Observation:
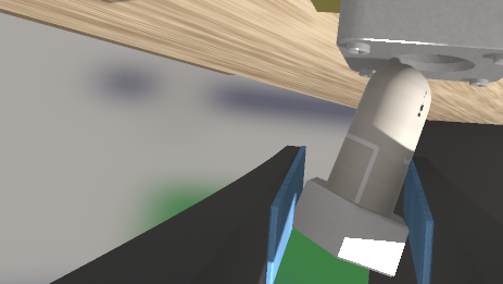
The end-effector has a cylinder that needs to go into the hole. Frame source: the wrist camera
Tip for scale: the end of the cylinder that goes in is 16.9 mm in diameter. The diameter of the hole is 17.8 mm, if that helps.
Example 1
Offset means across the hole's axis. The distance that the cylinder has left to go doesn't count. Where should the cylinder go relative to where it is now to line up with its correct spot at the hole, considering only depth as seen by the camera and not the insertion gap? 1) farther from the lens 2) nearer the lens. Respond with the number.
2
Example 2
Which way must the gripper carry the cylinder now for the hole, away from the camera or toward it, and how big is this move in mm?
Toward the camera, 2.5 mm.
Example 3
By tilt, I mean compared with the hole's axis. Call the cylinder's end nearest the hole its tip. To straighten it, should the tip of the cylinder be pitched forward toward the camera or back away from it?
The tip should be pitched forward toward the camera.
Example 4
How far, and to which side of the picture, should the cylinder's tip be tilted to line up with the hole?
17° to the left
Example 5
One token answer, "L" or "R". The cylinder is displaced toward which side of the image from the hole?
L
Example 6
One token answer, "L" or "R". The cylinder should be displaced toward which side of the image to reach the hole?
R
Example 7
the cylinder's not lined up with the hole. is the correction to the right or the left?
to the right
